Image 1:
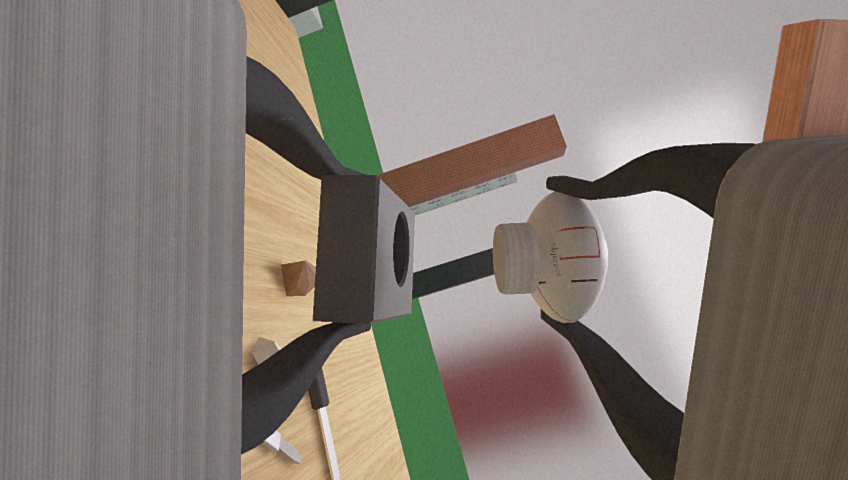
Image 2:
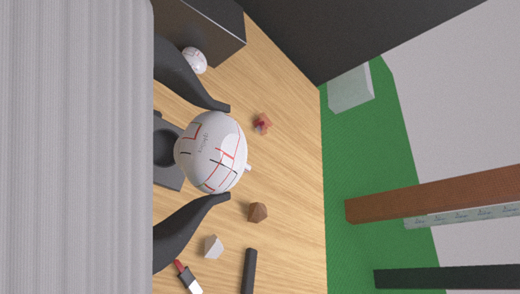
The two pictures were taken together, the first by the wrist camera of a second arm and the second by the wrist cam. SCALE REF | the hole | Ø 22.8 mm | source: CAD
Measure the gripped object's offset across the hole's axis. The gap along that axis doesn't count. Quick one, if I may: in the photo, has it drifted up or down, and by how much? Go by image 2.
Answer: Down, 2.7 mm

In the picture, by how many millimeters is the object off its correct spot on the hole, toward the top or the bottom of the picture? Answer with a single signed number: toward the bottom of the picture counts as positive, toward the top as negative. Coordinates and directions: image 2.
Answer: +2.7 mm

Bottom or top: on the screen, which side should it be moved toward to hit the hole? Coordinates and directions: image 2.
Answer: top

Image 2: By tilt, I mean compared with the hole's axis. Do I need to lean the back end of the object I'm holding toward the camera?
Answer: Yes.

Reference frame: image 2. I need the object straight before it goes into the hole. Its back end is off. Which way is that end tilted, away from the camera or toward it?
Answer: Away from the camera.

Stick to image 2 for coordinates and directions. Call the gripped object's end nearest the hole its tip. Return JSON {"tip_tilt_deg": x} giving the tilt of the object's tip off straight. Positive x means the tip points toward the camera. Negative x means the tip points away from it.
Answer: {"tip_tilt_deg": 12}
